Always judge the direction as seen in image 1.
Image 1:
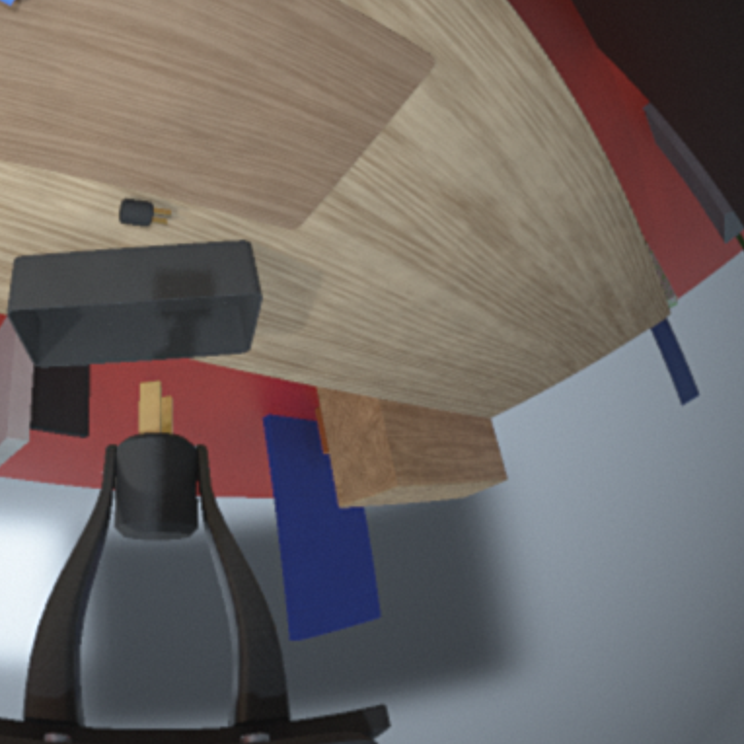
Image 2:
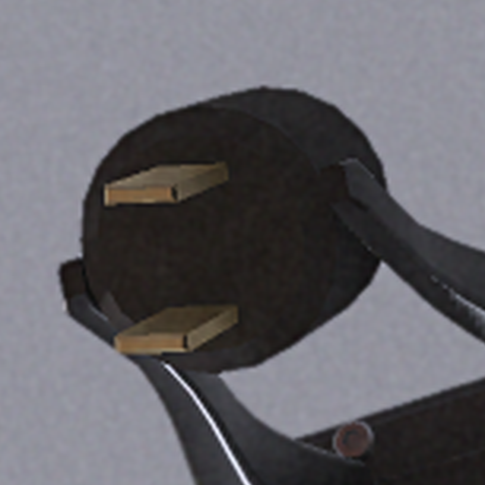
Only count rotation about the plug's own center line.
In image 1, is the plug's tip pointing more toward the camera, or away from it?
Away
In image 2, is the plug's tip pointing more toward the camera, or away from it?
Toward
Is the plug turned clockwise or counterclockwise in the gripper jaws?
Counterclockwise
